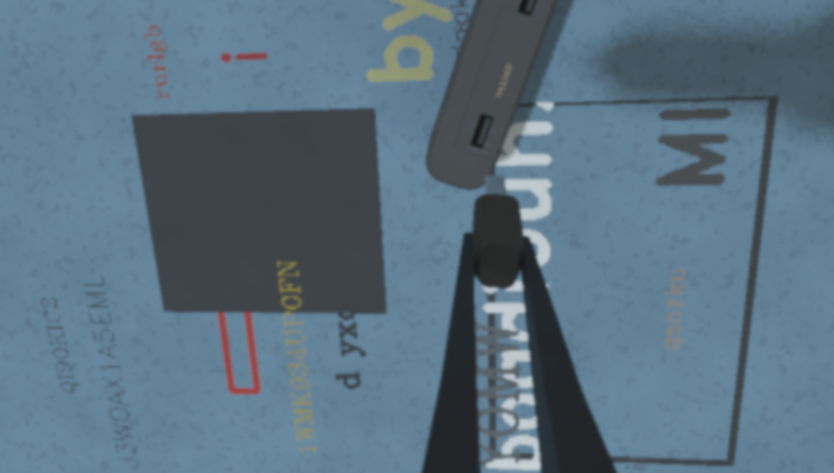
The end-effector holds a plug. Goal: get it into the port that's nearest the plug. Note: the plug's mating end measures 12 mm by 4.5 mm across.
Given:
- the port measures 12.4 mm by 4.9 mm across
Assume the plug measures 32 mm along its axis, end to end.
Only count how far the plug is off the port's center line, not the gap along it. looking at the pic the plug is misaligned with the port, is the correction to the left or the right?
to the left

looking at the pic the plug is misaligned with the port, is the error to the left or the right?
to the right

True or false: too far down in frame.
False

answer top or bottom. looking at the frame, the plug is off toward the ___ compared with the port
top

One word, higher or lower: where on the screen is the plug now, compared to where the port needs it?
higher

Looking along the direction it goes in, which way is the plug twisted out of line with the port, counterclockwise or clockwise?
It's twisted 15° counterclockwise out of line.

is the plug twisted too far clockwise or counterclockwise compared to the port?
counterclockwise

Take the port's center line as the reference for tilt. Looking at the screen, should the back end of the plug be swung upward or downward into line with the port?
upward

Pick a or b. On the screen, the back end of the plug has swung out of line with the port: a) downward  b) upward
a

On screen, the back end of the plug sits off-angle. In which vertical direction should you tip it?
Up
